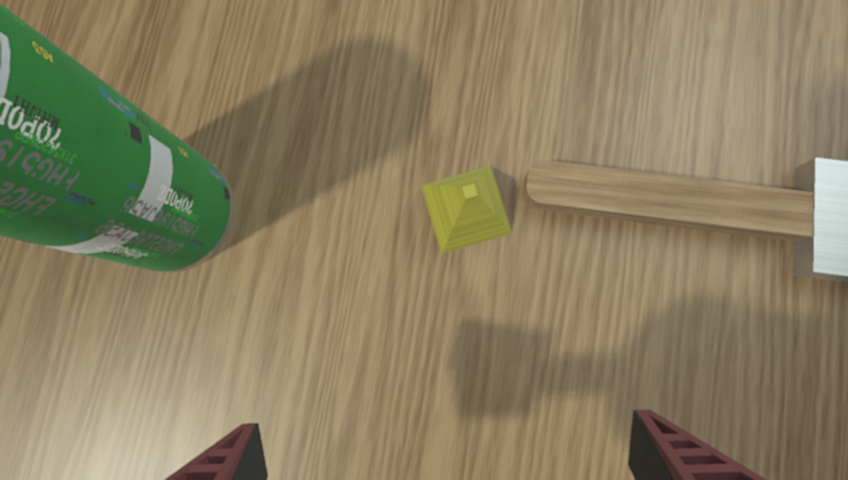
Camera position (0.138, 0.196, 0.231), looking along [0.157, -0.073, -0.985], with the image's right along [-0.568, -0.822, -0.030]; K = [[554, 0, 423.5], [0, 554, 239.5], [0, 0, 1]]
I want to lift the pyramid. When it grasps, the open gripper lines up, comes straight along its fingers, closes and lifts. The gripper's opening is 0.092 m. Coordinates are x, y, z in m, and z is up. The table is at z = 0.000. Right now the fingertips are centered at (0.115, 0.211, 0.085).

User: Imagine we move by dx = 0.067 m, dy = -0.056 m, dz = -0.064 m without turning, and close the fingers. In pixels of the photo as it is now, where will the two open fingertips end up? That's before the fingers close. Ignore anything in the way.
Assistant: (346, 184) and (581, 173)

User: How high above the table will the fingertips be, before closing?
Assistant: 0.021 m

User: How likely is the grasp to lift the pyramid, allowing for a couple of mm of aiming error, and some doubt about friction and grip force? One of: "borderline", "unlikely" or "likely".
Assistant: likely

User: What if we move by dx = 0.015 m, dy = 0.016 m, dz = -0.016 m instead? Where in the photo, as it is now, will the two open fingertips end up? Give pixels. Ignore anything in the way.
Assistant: (207, 426) and (532, 415)
